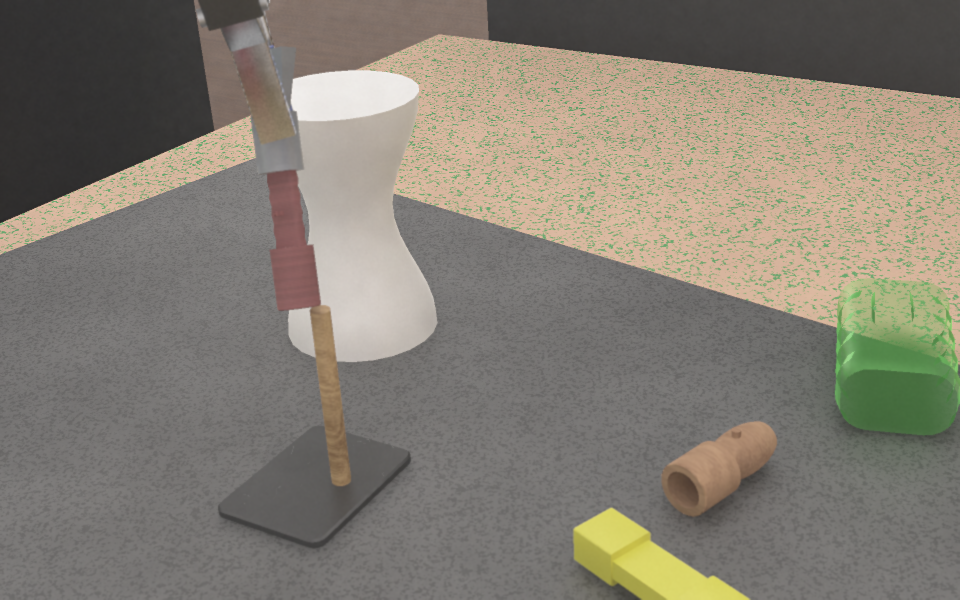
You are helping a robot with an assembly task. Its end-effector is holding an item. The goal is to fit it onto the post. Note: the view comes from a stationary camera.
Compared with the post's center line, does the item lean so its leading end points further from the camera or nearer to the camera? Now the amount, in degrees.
23° nearer

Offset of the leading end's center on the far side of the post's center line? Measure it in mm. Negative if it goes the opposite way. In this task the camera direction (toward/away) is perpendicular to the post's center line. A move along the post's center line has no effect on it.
-2.1

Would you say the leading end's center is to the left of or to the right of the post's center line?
Left

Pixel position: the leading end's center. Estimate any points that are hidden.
(299, 307)

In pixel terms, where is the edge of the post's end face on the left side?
(309, 311)

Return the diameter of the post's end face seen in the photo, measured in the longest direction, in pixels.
21

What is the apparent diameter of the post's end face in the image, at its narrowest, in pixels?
9

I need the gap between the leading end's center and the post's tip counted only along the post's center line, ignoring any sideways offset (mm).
2.4

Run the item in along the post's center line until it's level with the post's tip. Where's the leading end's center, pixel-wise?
(300, 315)

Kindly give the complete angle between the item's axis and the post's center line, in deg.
23
